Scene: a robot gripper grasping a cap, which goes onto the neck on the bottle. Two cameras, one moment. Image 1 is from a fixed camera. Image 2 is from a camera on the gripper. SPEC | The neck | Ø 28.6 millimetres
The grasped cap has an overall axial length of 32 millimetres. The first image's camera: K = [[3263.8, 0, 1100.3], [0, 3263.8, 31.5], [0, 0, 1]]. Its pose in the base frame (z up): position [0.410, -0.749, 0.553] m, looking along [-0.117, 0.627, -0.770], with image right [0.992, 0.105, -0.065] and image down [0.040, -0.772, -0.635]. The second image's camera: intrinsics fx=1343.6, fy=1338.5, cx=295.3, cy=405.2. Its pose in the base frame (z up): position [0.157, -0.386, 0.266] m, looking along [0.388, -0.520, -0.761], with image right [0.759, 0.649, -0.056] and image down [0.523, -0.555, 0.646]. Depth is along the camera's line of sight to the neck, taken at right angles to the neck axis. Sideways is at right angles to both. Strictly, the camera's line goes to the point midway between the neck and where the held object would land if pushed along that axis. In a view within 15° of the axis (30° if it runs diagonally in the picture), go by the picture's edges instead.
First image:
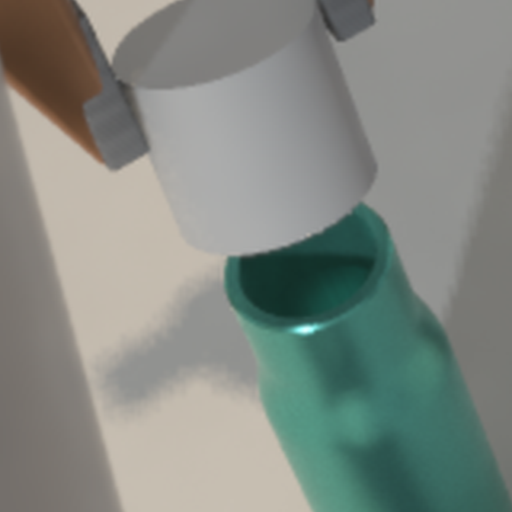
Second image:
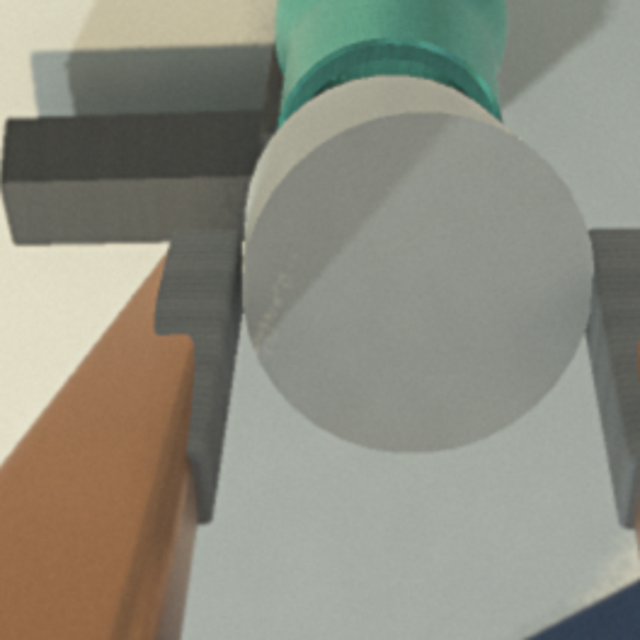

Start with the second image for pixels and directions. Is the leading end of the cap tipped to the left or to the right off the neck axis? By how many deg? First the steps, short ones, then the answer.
Leading end at [388, 220]
30 mm back along its center line: [416, 285]
If it were straight, that would be at [387, 383]
The difference has a component of 27.8 px to the right
At about 10.3 px/mm, that's 27.8 / 10.3 = 2.7 mm
Its tail end leans asin(2.7 / 30) = 5° that way, so its leading end points to the left
Final answer: Left, 5°
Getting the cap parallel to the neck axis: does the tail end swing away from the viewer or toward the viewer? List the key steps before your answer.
Leading end at [388, 220]
30 mm back along its center line: [416, 285]
If it were straight, that would be at [387, 383]
The difference has a component of 85.7 px toward the viewer
At about 8.16 px/mm, that's 85.7 / 8.16 = 10.5 mm
Its tail end leans asin(10.5 / 30) = 20° that way, so its leading end points away from the viewer
Final answer: Away
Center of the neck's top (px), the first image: [307, 260]
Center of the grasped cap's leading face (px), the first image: [279, 197]
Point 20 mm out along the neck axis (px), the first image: [276, 189]
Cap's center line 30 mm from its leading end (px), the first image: [218, 42]
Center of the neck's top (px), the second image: [389, 145]
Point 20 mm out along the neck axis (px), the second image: [389, 231]
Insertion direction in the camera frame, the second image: [0.06, -0.65, 0.76]
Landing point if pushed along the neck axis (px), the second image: [389, 144]
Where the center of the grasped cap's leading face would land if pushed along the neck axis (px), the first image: [306, 260]
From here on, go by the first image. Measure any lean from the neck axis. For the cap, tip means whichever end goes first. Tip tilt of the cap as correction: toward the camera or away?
As correction, the tip should be tilted 21° away from the camera.
